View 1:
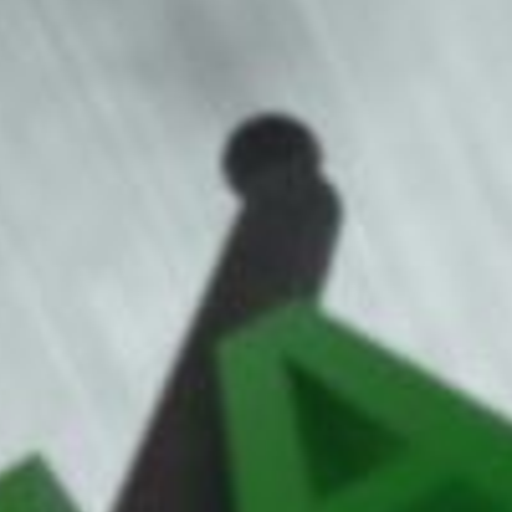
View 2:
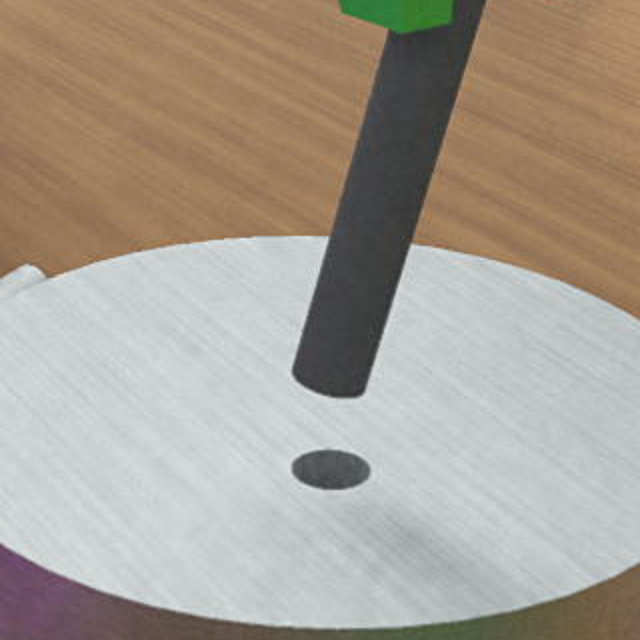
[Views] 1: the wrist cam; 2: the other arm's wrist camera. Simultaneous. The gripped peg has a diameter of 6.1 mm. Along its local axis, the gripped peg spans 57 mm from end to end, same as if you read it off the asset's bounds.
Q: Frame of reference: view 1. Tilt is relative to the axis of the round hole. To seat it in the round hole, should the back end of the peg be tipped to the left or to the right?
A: right
